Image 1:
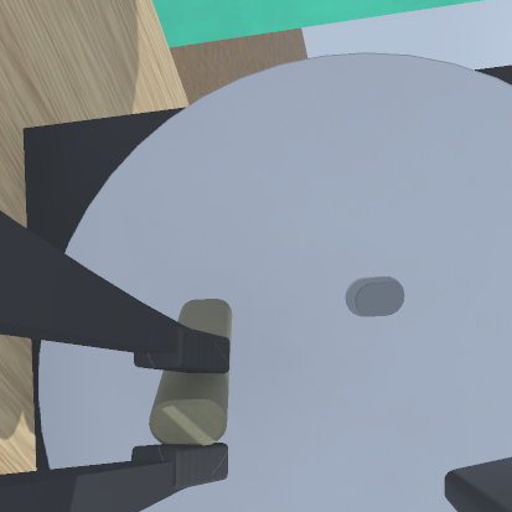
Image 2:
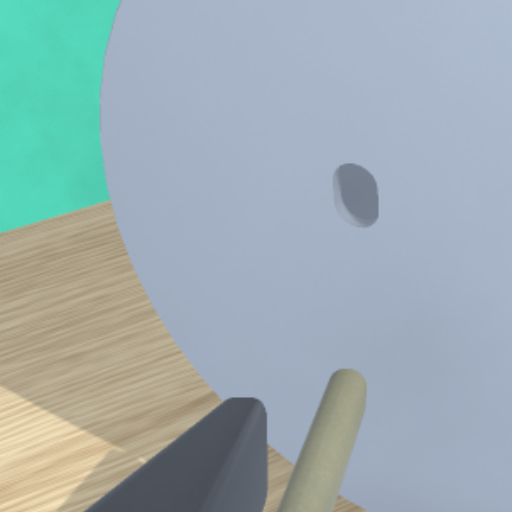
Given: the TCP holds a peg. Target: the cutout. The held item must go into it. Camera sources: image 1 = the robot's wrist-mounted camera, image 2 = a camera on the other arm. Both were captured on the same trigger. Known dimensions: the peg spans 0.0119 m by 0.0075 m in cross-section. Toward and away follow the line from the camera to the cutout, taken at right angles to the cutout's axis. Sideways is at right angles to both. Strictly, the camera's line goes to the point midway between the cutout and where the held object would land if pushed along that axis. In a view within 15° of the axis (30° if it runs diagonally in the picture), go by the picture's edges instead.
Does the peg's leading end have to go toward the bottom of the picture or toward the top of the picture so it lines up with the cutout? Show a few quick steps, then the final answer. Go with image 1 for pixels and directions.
Tip at [206, 314], cutout at [374, 296]
Gap along the axis ≈ 13.4 mm
Pushed straight in, it lands at [222, 316]
Its miss has a component of 17.8 px toward the bottom of the picture
Scale that way ≈ 4.23 px/mm
Offset = 17.8 / 4.23 = 4.2 mm
Answer: Up
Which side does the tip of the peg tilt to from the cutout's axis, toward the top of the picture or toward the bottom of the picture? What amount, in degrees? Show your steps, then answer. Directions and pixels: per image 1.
Tip at [206, 314]
50 mm back along its center line: [195, 380]
If it were straight, that would be at [122, 303]
The difference has a component of 77.6 px toward the bottom of the picture
At about 5.72 px/mm, that's 77.6 / 5.72 = 13.6 mm
Its rear end leans asin(13.6 / 50) = 16° that way, so its tip points toward the top of the picture
Answer: Up, 16°
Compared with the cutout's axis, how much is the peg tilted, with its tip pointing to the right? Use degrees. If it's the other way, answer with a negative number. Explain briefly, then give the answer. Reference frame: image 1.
Tip at [206, 314]
50 mm back along its center line: [195, 380]
If it were straight, that would be at [122, 303]
The difference has a component of 65.5 px to the right
At about 5.39 px/mm, that's 65.5 / 5.39 = 12.2 mm
Its rear end leans asin(12.2 / 50) = 14° that way, so its tip points to the left
Answer: -14
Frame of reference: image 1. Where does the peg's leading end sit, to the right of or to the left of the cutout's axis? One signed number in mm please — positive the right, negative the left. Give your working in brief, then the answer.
Tip at [206, 314], cutout at [374, 296]
Gap along the axis ≈ 13.4 mm
Pushed straight in, it lands at [222, 316]
Its miss has a component of 152.2 px to the left
Scale that way ≈ 4.17 px/mm
Offset = 152.2 / 4.17 = 36.5 mm
Answer: -36.5
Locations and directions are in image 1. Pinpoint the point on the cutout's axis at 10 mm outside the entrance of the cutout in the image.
[369, 293]
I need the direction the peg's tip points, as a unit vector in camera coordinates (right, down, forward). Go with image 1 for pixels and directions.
[0.04, -0.27, 0.96]
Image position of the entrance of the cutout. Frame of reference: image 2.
[355, 196]
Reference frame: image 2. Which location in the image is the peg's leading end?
[347, 394]
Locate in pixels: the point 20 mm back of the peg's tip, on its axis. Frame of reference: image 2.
[329, 445]
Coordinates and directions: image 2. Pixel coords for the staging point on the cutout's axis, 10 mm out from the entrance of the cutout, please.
[331, 222]
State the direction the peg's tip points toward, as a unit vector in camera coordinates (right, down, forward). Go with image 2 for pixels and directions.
[0.11, -0.39, 0.91]
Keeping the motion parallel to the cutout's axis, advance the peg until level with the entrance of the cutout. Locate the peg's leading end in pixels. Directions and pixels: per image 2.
[376, 354]
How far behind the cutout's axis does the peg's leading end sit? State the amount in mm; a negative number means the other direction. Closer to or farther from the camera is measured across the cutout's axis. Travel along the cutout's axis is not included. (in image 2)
29.3
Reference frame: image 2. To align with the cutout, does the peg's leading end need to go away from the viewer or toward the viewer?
Toward
